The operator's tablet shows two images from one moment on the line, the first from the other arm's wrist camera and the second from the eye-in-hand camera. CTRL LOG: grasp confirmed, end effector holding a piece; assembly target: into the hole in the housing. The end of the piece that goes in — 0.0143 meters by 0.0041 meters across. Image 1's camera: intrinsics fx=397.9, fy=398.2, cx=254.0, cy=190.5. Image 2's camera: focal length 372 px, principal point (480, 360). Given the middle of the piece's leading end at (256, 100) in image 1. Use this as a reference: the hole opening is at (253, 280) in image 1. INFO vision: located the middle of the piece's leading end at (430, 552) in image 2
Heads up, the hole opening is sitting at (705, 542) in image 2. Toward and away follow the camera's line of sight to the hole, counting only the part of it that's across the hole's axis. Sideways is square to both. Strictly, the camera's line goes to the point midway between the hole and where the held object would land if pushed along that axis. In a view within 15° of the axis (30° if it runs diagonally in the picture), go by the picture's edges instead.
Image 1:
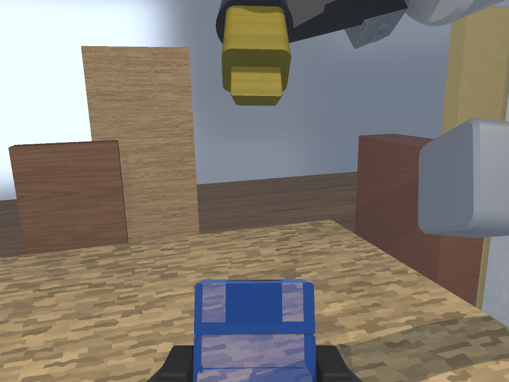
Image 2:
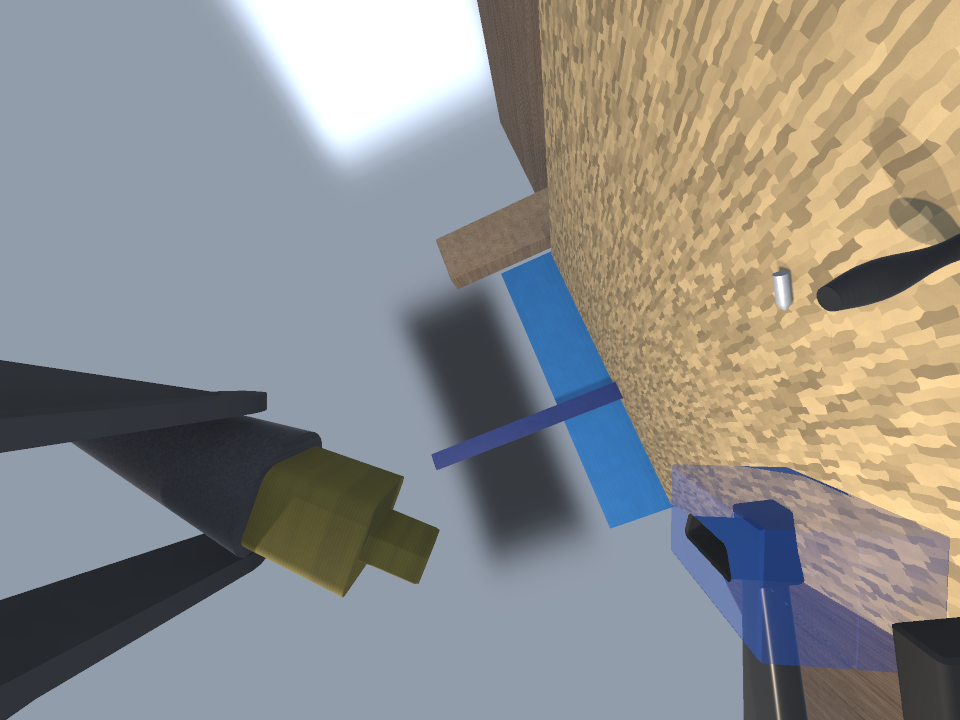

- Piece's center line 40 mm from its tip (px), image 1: (254, 8)
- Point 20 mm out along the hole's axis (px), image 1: (253, 206)
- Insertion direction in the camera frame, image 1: [0.00, 0.99, -0.17]
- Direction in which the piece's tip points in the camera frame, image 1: [0.02, 0.87, -0.50]
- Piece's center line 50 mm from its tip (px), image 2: (194, 453)
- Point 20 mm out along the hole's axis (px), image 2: (589, 537)
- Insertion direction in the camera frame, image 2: [1.00, 0.00, -0.09]
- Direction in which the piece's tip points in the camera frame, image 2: [0.93, 0.35, -0.07]
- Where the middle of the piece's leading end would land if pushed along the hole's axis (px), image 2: (707, 566)
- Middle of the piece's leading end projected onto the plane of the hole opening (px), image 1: (257, 281)
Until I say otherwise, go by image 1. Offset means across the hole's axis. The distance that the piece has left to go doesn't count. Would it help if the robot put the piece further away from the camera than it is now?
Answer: Yes
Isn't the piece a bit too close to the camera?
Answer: Yes
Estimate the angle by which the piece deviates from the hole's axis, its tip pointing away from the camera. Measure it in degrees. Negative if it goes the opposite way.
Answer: -20
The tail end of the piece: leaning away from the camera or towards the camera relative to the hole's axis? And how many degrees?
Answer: Away, 20°
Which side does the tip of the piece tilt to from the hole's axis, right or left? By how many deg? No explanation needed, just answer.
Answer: Right, 1°
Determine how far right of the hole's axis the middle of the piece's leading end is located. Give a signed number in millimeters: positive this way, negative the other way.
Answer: 1.0
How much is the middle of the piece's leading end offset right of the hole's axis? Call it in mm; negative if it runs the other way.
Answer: 1.0
